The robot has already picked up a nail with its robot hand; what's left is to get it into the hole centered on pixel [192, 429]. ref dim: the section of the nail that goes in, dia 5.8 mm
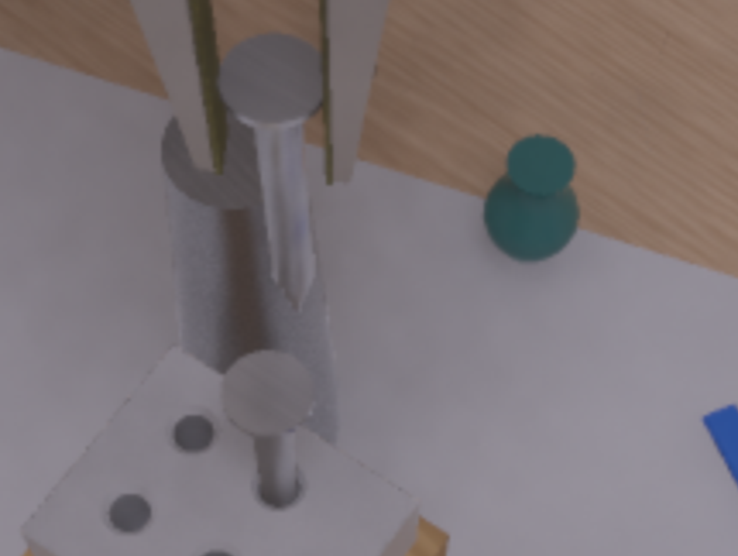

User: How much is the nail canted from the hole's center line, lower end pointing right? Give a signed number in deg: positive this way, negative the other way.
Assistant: +1
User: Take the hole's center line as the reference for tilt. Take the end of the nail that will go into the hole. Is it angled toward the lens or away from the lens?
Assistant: Toward the lens
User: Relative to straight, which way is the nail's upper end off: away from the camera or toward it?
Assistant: Its upper end is off away from the camera.
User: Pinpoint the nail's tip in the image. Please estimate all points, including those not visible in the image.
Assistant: (297, 308)
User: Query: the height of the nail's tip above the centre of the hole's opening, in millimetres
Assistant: 22.9 mm
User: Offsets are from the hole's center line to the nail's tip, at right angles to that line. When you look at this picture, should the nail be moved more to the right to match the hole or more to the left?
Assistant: left
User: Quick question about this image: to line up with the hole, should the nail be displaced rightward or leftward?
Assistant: It should be displaced leftward.
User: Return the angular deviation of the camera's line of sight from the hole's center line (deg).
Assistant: 27°
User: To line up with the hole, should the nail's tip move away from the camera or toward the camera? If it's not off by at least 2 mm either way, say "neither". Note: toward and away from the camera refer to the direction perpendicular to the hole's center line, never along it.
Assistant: Toward
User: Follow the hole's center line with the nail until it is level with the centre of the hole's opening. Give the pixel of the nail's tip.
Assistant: (302, 384)
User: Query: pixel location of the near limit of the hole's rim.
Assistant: (195, 448)
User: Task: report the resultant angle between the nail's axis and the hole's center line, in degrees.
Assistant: 3°
